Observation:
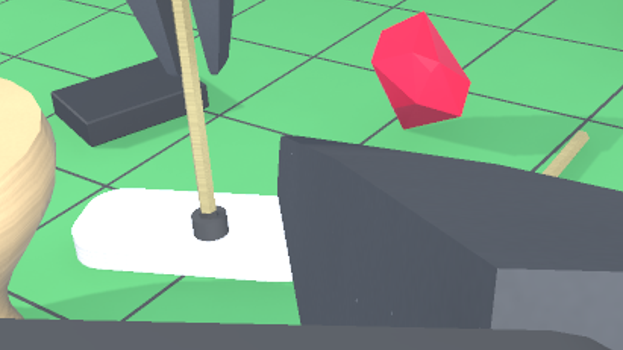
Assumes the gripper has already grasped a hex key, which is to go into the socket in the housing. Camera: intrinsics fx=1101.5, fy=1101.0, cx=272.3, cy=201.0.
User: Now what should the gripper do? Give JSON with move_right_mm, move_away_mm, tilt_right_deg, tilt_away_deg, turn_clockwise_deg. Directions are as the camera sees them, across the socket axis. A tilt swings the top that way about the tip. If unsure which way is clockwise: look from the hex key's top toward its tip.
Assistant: {"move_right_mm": 0.0, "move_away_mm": 0.0, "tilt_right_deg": 0, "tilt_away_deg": 0, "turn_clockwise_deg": 0}
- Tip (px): (208, 210)
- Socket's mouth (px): (208, 214)
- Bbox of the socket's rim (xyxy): [199, 209, 217, 219]
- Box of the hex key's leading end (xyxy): [200, 206, 216, 214]
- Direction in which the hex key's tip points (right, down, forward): [0.09, 0.86, 0.51]
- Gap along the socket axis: 1.3 mm
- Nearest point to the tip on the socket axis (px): (208, 210)
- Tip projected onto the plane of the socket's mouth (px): (208, 214)
